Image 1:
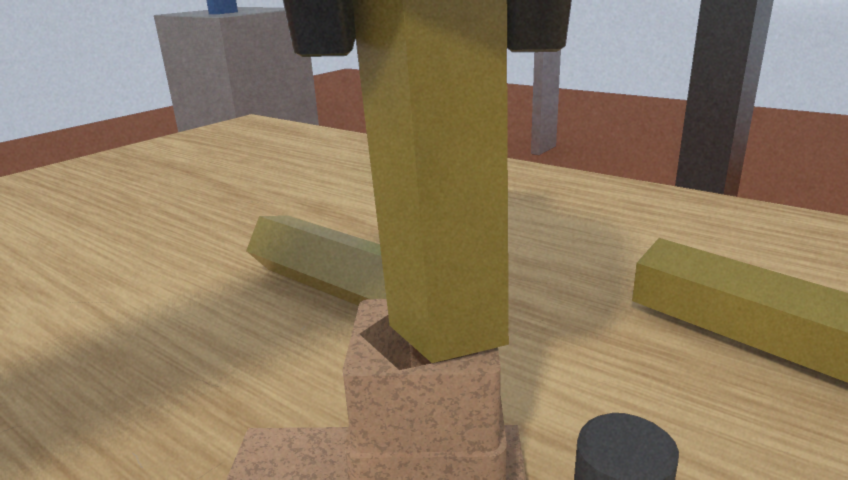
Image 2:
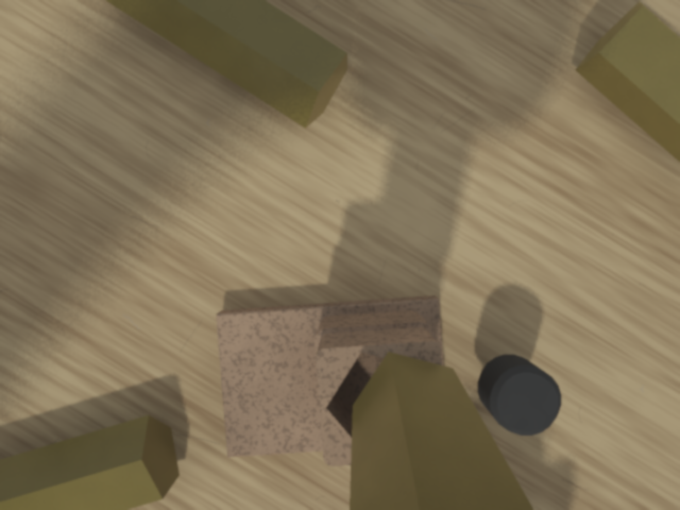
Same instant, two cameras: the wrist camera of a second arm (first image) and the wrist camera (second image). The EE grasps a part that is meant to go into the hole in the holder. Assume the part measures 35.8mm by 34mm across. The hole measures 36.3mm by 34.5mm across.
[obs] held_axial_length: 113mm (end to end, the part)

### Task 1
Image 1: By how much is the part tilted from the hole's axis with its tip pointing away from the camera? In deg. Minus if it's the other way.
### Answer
3
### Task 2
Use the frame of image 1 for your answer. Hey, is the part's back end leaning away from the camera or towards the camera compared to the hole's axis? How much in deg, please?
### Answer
Towards, 3 degrees
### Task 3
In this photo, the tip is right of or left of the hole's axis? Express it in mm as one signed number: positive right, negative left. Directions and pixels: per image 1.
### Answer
8.9
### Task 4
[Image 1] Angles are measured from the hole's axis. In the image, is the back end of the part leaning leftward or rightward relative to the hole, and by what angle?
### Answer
Leftward, 2°
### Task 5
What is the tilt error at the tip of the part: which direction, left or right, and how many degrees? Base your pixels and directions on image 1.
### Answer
Right, 2°
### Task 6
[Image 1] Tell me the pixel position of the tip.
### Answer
(453, 323)
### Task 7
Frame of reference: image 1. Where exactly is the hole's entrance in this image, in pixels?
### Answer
(423, 332)
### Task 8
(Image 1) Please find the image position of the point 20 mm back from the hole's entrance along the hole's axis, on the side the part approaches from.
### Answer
(420, 272)
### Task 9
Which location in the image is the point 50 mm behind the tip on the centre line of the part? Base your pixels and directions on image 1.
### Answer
(444, 162)
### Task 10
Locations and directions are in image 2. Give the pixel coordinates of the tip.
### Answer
(408, 402)
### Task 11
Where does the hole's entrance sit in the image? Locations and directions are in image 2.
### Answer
(381, 404)
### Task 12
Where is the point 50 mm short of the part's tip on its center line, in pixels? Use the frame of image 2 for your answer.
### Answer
(429, 484)
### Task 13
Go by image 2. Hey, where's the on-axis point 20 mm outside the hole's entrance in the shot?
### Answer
(386, 425)
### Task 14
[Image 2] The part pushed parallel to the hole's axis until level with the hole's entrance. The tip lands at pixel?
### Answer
(407, 400)
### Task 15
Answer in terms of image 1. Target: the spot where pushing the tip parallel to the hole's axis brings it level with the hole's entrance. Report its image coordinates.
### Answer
(453, 330)
